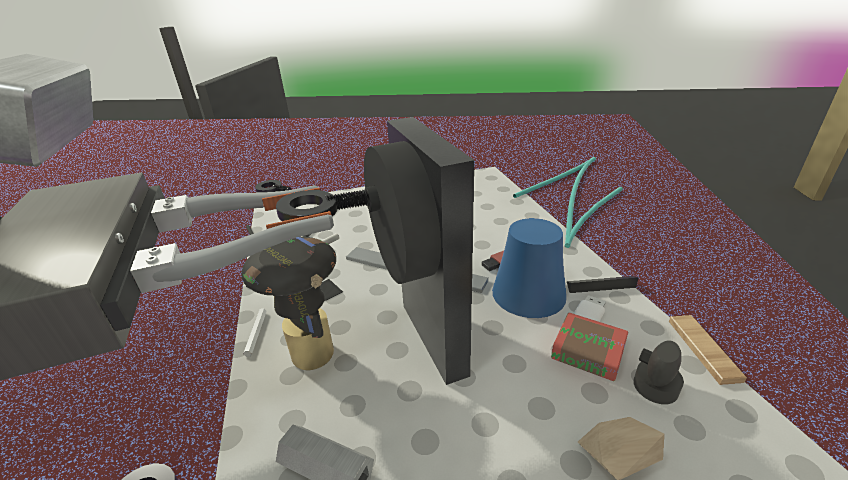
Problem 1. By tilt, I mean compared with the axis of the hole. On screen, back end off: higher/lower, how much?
Higher, 3°
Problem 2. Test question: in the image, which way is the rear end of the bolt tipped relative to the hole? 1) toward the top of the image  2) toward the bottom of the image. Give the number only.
1
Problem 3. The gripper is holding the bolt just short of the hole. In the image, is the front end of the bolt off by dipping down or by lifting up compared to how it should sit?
down
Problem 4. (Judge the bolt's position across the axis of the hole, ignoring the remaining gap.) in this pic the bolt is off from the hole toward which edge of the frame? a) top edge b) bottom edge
a
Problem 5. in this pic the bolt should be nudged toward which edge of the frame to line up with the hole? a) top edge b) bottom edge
b
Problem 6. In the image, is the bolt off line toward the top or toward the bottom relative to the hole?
Toward the top
